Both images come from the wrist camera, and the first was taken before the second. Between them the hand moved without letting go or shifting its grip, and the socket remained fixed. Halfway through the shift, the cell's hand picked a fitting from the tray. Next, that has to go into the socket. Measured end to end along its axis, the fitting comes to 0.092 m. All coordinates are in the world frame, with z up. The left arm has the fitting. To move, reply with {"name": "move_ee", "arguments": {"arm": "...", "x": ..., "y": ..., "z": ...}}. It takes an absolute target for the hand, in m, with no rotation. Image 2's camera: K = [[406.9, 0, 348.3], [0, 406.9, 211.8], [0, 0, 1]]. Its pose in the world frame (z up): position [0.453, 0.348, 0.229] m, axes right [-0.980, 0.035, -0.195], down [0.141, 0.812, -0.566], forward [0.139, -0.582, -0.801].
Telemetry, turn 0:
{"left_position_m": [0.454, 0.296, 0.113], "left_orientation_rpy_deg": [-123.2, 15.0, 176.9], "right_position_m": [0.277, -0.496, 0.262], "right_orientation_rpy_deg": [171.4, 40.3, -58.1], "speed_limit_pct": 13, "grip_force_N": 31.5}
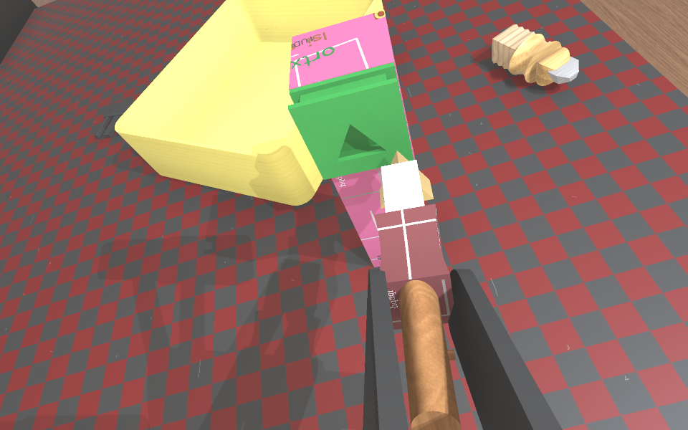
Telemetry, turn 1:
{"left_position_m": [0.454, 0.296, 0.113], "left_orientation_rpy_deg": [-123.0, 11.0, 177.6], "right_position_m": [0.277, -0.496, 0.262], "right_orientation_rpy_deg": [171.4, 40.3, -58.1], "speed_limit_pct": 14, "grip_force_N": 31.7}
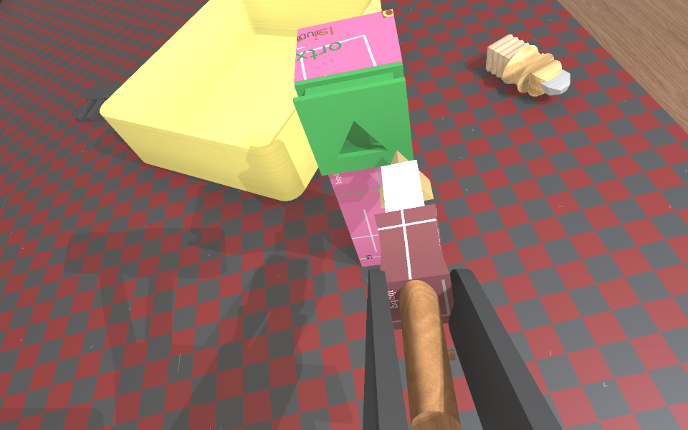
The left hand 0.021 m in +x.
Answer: {"name": "move_ee", "arguments": {"arm": "left", "x": 0.475, "y": 0.296, "z": 0.113}}

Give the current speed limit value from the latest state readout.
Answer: 14%

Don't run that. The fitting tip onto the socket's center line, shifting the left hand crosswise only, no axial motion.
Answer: {"name": "move_ee", "arguments": {"arm": "left", "x": 0.468, "y": 0.296, "z": 0.124}}
